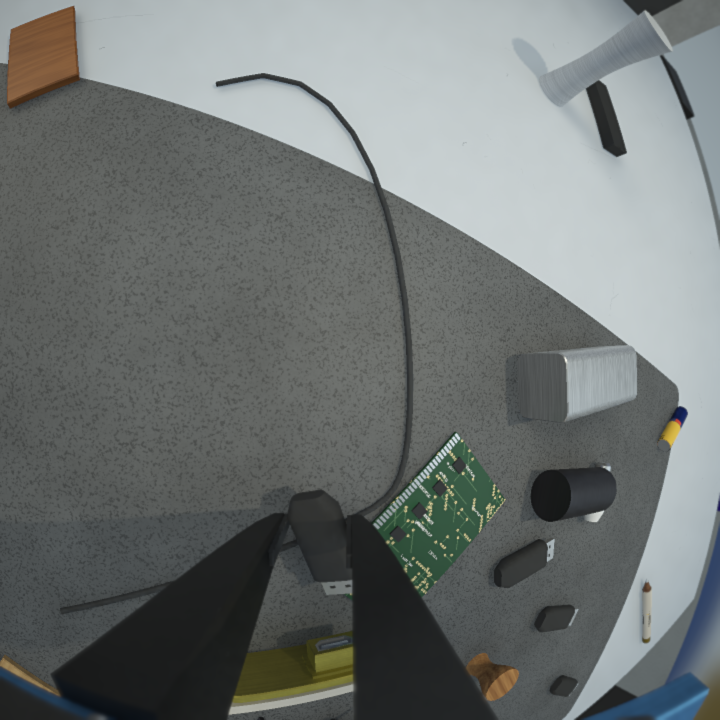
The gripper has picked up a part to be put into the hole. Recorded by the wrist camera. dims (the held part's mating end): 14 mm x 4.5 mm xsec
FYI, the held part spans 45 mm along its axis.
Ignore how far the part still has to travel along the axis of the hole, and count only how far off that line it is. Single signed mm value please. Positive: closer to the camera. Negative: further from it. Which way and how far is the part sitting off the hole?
-2.7

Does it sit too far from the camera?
Yes.

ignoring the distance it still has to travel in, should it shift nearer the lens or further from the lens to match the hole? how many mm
nearer the lens, 2.7 mm

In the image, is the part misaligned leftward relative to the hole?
No

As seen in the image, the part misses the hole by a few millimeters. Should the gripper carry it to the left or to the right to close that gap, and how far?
To the left, 4.4 mm

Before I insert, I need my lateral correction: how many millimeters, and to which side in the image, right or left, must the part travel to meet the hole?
4.4 mm, left

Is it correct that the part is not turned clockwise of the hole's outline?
No

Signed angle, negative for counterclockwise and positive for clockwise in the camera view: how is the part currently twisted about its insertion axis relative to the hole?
34.7°

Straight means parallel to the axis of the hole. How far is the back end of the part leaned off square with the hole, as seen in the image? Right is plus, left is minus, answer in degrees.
-16.4°

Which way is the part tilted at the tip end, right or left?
Right

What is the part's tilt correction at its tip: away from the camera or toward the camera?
The tip needs 7.7° toward the camera.

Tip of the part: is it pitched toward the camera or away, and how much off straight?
Away, 7.7°
